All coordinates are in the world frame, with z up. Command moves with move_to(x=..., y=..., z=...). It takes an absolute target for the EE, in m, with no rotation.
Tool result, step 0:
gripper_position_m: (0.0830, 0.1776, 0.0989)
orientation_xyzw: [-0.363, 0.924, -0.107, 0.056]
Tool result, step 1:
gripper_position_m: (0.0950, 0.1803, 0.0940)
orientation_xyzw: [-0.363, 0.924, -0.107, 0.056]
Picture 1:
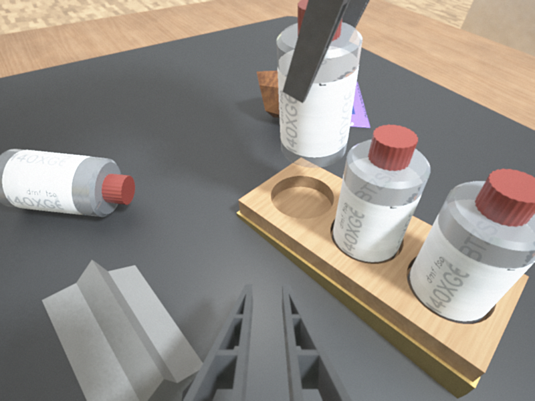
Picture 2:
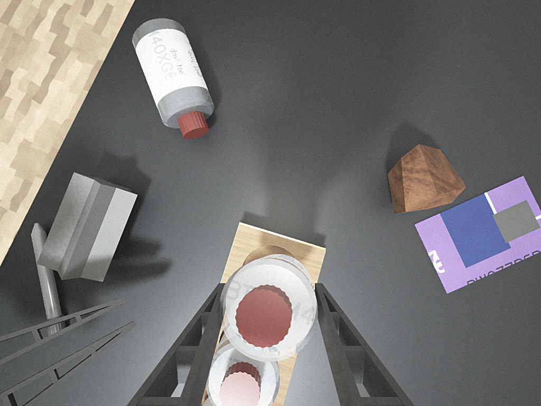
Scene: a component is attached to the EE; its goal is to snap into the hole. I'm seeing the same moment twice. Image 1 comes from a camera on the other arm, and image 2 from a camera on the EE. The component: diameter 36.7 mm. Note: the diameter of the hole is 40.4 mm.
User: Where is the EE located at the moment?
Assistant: (0.0950, 0.1803, 0.0940)

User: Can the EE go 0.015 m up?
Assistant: move_to(x=0.0950, y=0.1803, z=0.1090)
